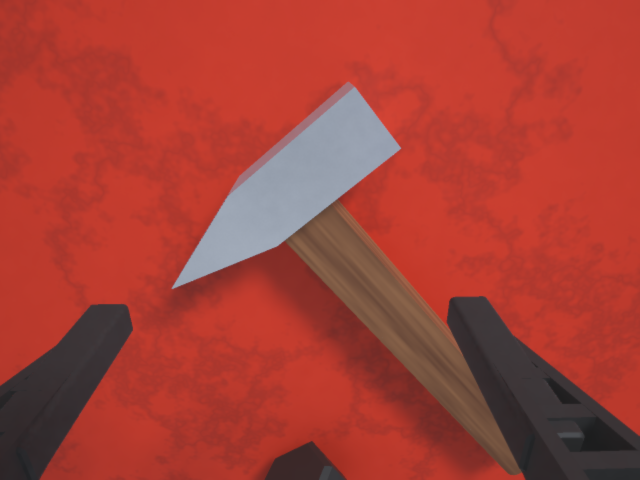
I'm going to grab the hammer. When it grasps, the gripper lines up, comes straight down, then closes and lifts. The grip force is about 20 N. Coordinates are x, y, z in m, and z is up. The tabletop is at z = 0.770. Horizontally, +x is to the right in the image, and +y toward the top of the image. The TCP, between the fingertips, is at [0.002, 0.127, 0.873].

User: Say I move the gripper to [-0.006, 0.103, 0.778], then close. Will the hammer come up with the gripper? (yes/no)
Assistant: no

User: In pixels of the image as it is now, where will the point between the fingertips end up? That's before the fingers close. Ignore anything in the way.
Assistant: [283, 242]
